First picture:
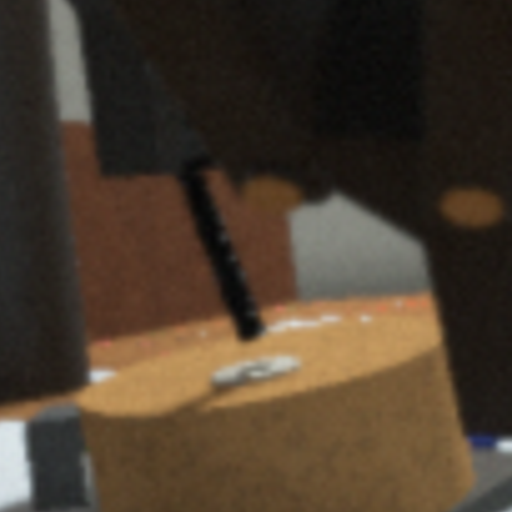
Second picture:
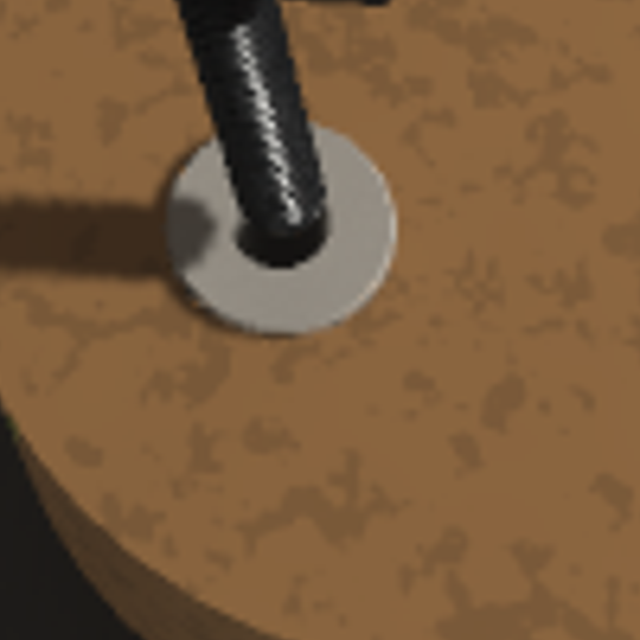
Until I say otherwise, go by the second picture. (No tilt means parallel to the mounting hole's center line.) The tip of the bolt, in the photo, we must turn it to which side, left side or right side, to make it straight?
left
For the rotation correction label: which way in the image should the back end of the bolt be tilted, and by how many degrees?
Right, 7°
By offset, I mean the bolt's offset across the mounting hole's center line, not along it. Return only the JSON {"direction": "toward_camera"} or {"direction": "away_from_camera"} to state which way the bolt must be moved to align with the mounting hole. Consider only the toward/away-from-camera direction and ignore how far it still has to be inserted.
{"direction": "away_from_camera"}
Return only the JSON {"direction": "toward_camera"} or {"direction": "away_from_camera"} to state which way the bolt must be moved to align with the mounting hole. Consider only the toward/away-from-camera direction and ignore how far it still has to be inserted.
{"direction": "away_from_camera"}
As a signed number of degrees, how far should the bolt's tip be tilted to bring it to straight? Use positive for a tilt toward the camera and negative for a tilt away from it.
-7°
